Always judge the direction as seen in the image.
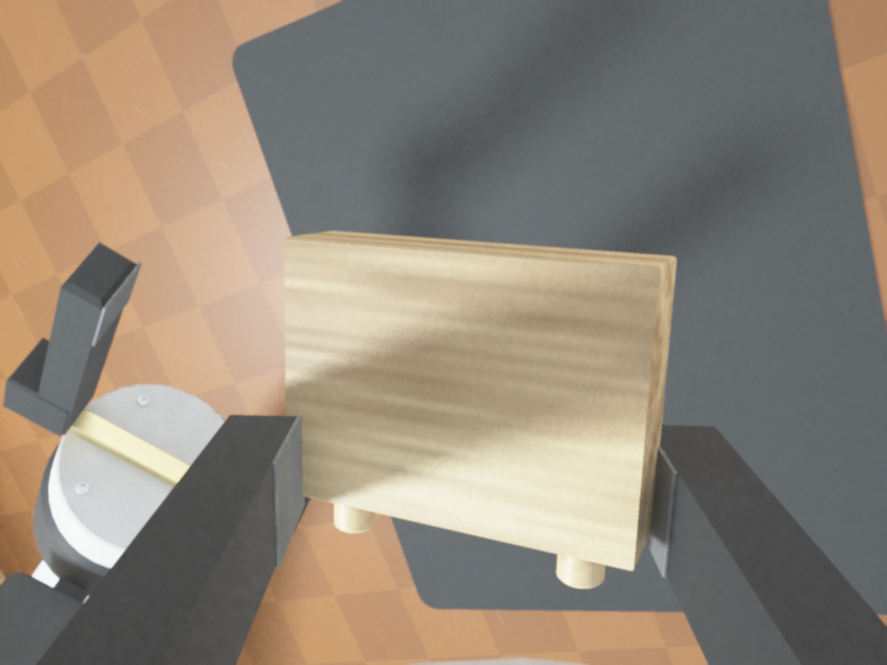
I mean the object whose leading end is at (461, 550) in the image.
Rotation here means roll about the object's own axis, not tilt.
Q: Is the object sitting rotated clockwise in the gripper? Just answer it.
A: yes
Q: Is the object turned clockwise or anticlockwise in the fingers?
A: clockwise
